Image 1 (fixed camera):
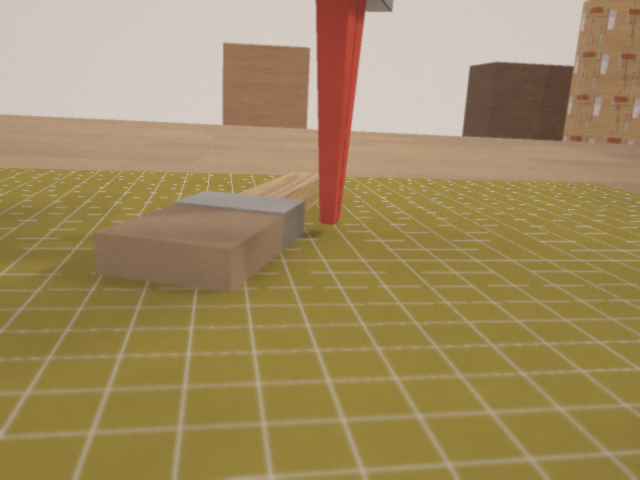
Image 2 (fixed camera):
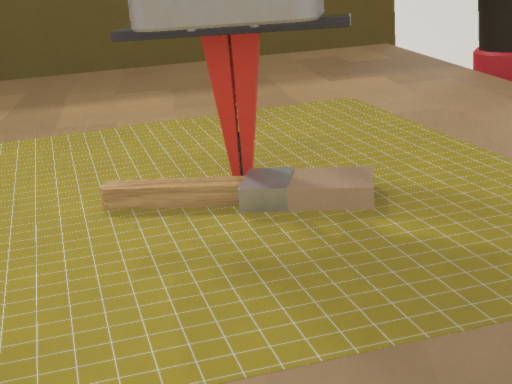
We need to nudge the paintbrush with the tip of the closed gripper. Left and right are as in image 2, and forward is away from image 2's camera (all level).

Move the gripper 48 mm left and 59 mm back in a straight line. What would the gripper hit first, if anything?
The paintbrush
